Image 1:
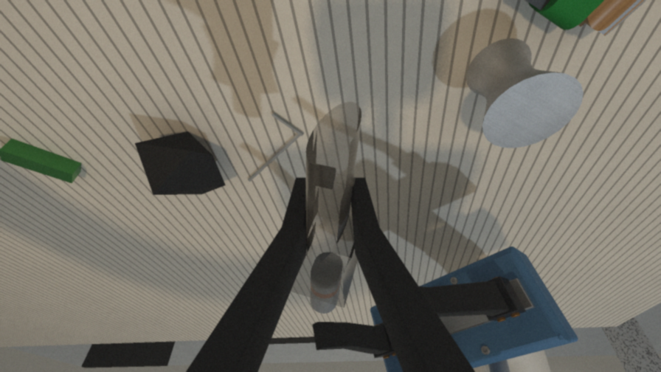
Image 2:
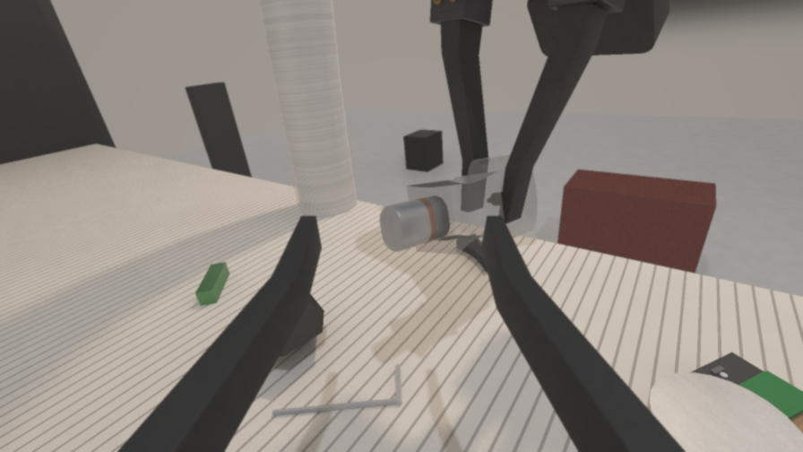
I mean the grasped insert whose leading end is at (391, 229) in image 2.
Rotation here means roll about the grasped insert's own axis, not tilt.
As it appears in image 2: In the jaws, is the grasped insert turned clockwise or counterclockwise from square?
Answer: counterclockwise
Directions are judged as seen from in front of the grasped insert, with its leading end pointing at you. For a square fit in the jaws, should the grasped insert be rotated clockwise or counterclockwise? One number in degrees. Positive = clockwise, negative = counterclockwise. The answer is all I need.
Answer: +17
